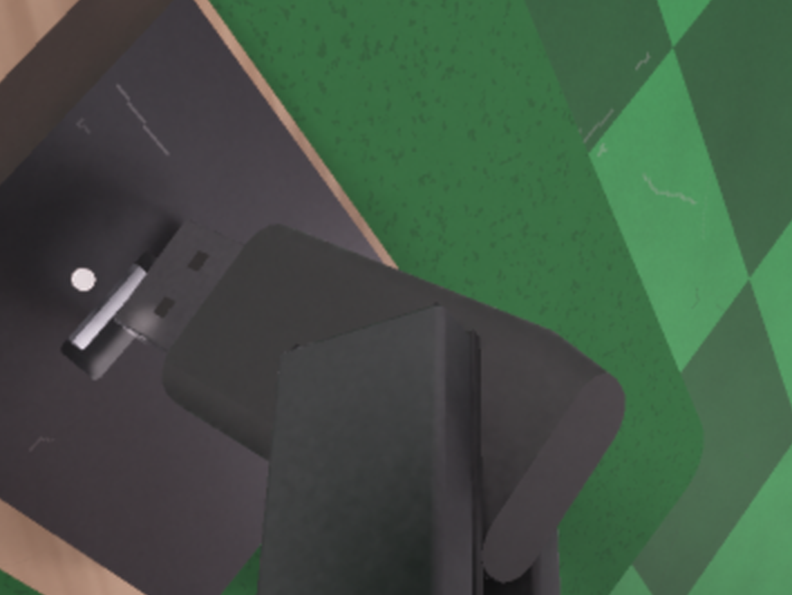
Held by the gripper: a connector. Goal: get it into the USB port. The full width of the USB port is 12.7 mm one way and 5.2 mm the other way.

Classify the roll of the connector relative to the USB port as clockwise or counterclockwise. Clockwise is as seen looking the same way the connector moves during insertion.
counterclockwise
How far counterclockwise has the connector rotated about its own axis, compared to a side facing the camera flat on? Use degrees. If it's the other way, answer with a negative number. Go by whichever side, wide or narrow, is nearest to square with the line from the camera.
-12
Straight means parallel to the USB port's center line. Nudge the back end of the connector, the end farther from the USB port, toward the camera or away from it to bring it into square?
Toward the camera
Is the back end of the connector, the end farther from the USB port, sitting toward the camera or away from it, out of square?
Away from it
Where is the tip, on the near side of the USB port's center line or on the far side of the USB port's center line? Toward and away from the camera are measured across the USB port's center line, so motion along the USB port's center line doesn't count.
far side
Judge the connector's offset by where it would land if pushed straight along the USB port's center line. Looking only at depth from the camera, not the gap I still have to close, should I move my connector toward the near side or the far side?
Toward the near side.
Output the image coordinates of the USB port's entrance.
(121, 315)
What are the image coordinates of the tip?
(164, 281)
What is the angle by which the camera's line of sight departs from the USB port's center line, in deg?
31°
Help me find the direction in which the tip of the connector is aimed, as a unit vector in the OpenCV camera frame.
[-0.71, -0.38, 0.59]
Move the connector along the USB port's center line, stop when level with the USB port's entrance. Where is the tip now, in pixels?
(157, 278)
